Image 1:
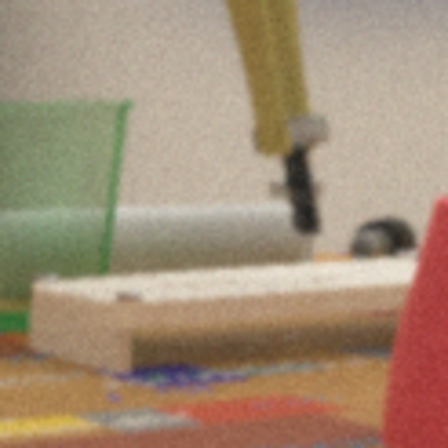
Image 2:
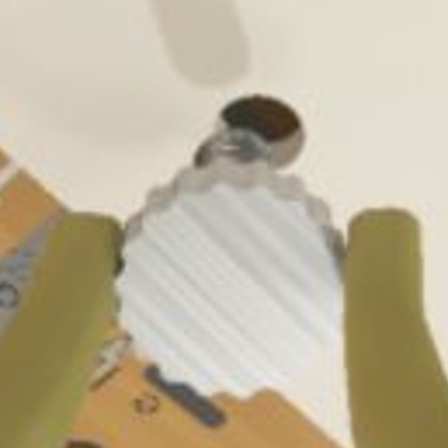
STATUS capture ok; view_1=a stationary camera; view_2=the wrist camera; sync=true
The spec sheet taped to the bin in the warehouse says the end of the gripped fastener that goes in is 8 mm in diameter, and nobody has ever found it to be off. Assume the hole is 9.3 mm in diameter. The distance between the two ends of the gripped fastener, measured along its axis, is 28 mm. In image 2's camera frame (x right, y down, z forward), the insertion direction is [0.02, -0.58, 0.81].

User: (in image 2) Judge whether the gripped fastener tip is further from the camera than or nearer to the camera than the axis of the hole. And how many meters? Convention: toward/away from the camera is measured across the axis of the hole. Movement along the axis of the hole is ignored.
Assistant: Nearer, 0.0025 m
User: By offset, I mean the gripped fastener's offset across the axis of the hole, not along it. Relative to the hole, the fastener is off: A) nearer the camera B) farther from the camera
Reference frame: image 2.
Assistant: A
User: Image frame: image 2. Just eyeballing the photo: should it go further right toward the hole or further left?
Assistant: It should go further right.
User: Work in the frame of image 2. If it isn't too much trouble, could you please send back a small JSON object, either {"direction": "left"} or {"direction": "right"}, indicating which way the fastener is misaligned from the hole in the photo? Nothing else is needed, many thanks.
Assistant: {"direction": "left"}
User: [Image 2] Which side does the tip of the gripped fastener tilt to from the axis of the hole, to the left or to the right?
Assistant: Left
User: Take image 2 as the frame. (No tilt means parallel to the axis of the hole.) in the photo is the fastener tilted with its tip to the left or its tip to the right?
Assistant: left
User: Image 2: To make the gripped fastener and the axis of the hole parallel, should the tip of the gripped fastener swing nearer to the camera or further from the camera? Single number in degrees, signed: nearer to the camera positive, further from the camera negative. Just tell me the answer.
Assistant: 11
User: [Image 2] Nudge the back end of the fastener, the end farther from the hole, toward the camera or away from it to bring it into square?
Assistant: Away from it
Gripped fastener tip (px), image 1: (310, 237)
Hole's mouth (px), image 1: (324, 279)
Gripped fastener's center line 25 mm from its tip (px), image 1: (291, 136)
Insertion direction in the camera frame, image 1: [0.03, 0.98, -0.19]
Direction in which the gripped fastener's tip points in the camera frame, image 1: [0.18, 0.93, -0.32]
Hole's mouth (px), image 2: (259, 134)
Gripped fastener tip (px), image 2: (233, 165)
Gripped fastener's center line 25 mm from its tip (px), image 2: (233, 276)
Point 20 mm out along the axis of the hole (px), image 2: (243, 248)
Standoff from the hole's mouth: 0.0103 m
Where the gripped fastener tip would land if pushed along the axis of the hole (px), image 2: (242, 110)
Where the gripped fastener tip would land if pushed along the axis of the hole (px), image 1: (311, 280)
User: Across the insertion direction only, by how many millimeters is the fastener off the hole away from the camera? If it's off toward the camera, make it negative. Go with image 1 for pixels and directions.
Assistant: -0.8 mm
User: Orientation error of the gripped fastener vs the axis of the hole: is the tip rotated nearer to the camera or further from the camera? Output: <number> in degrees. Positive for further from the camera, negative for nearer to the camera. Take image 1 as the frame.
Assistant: -8
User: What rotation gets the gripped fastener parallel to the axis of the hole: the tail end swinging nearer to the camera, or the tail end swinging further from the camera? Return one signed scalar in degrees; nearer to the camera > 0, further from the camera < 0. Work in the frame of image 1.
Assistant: 8
